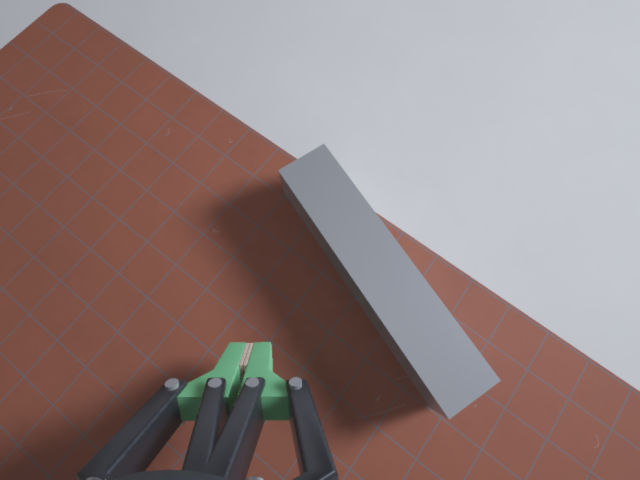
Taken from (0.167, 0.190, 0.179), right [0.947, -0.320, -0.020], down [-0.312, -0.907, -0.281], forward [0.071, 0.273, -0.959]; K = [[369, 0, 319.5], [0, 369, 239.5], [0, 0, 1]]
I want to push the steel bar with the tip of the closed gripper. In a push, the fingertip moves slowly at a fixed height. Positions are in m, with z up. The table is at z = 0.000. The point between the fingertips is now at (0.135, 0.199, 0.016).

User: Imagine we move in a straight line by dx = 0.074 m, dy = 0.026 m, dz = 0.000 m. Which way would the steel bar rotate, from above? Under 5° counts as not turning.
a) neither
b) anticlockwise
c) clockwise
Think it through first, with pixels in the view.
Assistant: The push goes from (250, 352) to (391, 241).
In the view, it goes mostly right.
The center of mass is at (375, 272).
The push's line passes above the center of mass.
Pushing right, above the center of mass, turns it clockwise.
Answer: c

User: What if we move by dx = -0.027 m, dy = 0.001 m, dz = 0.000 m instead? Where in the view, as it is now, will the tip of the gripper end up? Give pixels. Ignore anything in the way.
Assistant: (188, 371)

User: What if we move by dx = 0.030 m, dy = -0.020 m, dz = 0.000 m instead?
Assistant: (331, 376)
